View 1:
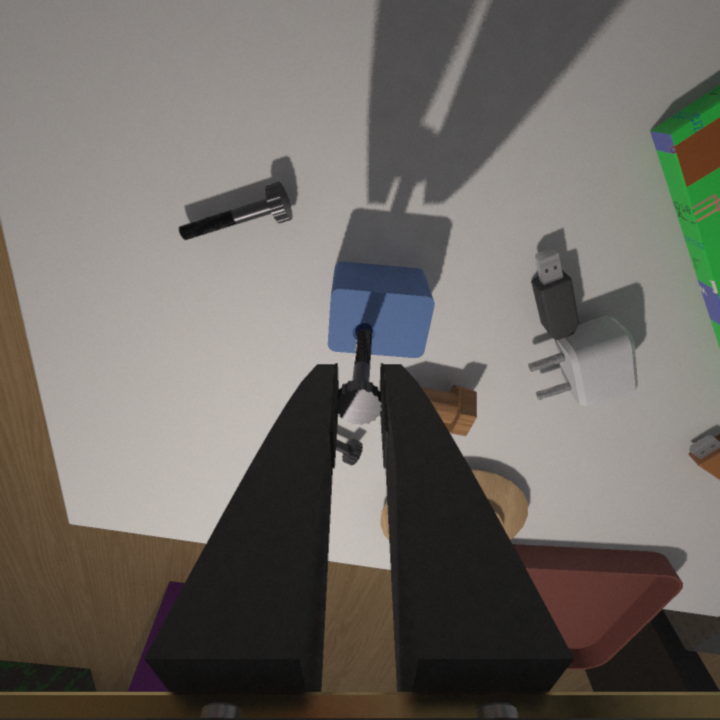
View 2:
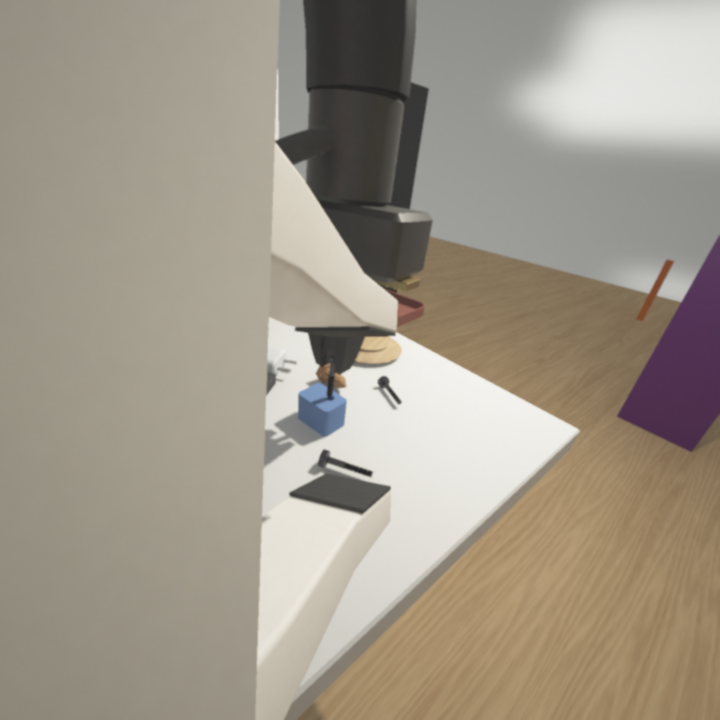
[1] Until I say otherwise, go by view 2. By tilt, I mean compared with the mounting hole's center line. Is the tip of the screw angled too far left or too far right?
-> Too far left

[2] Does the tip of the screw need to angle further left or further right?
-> Further right

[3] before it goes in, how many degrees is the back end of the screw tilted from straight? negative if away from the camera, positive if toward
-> +2°

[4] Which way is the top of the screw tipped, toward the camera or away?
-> toward

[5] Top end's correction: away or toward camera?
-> away
